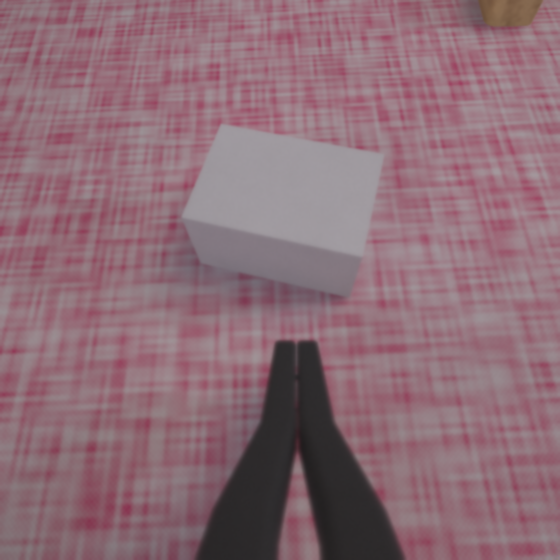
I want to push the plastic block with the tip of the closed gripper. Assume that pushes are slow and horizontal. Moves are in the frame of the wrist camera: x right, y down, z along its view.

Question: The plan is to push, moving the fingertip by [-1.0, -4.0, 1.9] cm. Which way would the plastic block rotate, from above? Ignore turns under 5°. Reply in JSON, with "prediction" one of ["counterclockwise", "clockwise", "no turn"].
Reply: {"prediction": "clockwise"}

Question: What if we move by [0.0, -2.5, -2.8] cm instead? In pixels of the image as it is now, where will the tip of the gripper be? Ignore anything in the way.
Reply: [301, 251]

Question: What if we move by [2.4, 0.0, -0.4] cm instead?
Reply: [396, 360]
